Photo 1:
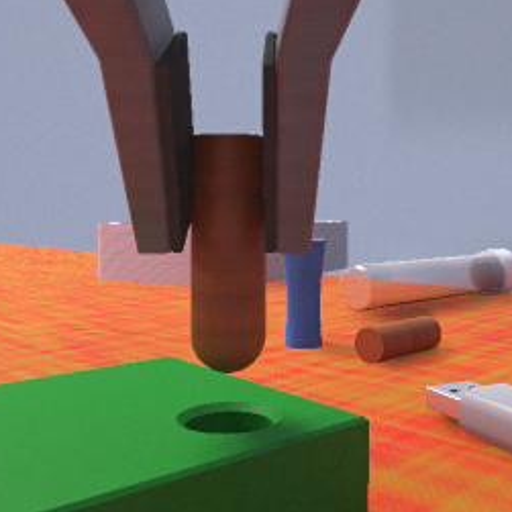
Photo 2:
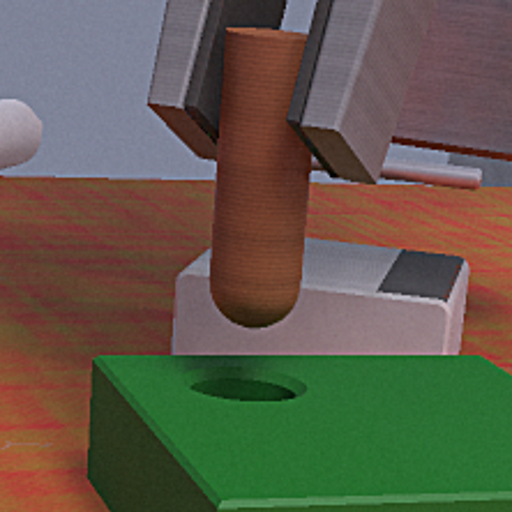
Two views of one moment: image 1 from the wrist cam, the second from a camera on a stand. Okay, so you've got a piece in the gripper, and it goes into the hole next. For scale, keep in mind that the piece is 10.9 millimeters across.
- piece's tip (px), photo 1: (228, 371)
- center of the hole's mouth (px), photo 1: (228, 416)
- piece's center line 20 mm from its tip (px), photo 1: (228, 232)
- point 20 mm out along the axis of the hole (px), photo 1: (229, 279)
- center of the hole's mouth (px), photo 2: (244, 383)
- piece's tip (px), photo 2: (251, 326)
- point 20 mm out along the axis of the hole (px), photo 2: (256, 217)
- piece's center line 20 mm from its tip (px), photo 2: (264, 156)
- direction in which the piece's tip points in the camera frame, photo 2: [-0.09, 0.93, 0.35]
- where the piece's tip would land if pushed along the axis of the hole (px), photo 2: (247, 382)
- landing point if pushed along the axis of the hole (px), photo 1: (228, 418)
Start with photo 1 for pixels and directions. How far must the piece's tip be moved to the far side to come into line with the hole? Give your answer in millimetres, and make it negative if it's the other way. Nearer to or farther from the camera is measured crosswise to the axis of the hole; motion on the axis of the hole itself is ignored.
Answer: 0.9
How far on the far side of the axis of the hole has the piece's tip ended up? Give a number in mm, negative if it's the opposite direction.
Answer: -0.9
